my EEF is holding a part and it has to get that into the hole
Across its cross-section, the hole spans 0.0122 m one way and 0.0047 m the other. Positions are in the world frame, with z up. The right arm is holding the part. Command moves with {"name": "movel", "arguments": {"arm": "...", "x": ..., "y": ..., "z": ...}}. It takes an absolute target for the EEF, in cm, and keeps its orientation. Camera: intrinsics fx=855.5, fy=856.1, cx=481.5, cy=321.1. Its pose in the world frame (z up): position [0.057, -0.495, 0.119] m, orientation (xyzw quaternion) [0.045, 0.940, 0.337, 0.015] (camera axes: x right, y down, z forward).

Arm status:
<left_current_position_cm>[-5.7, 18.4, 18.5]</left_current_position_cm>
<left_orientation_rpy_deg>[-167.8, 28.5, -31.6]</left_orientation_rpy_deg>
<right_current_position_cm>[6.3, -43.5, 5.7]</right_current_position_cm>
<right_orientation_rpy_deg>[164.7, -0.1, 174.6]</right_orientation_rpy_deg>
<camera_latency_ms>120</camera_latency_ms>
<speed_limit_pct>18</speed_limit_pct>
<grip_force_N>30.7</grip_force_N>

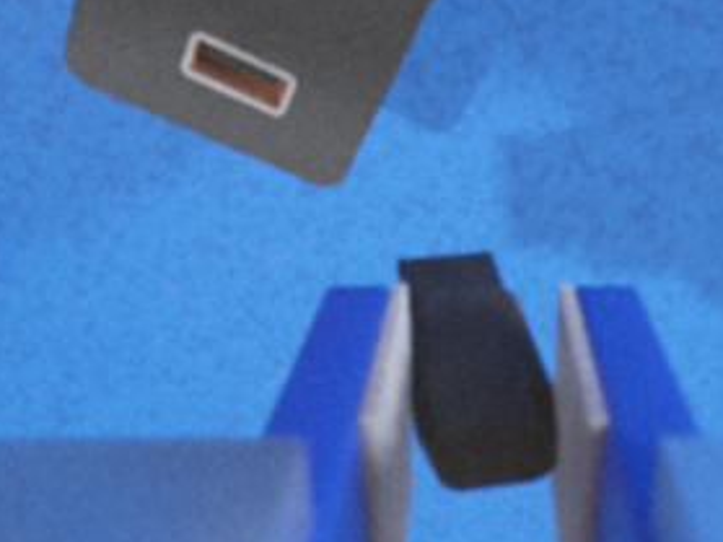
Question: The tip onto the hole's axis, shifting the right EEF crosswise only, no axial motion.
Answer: {"name": "movel", "arguments": {"arm": "right", "x": 8.8, "y": -45.5, "z": 5.7}}
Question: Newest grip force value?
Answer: 30.7 N
